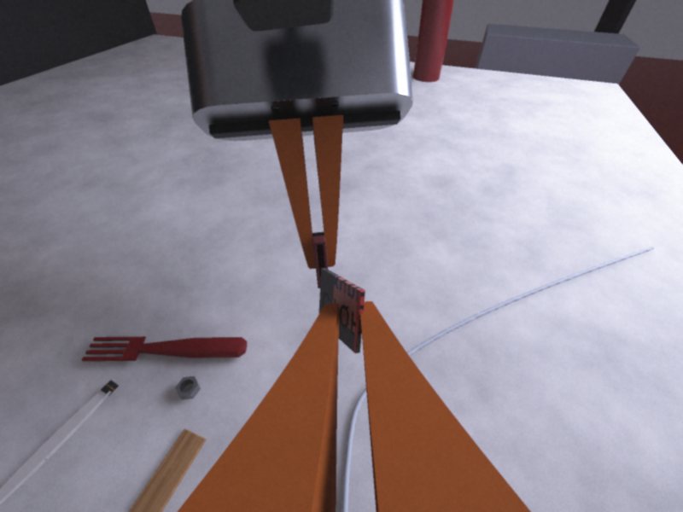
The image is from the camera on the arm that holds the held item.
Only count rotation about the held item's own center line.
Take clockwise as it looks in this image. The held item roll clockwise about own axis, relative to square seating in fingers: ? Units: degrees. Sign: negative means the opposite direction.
+9
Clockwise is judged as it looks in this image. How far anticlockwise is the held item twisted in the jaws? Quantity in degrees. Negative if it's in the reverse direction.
-9
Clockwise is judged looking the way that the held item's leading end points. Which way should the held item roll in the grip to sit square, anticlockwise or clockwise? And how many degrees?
9 degrees anticlockwise
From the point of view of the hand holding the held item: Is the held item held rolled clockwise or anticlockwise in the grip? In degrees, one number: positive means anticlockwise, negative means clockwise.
-9
